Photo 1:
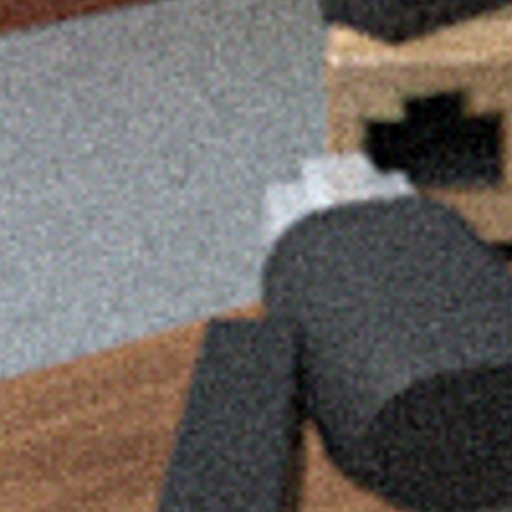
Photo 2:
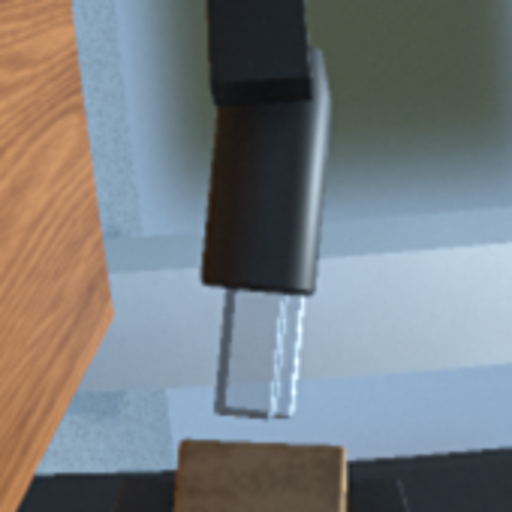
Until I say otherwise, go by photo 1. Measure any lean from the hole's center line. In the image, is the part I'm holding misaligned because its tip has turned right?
No
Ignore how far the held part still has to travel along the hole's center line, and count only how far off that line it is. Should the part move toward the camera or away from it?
toward
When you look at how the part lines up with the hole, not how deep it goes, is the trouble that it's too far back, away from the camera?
Yes
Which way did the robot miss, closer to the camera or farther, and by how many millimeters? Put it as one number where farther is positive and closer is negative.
+4 mm
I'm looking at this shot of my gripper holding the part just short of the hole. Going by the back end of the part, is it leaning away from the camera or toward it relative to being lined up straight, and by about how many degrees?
Toward the camera, 5°
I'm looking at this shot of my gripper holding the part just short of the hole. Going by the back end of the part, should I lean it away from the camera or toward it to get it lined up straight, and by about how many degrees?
Away from the camera, 5°
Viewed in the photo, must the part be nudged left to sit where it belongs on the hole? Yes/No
No
